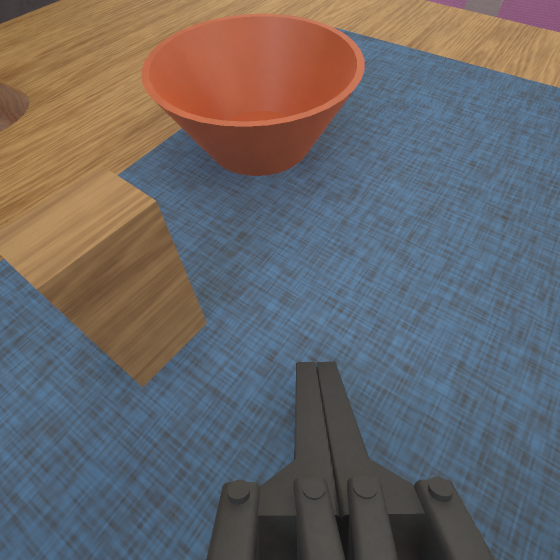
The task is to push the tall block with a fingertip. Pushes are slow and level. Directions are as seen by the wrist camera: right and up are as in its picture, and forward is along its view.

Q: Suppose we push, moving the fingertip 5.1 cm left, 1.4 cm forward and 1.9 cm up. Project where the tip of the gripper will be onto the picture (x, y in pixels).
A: (179, 322)

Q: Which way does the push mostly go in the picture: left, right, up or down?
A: left

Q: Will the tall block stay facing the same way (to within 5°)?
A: No
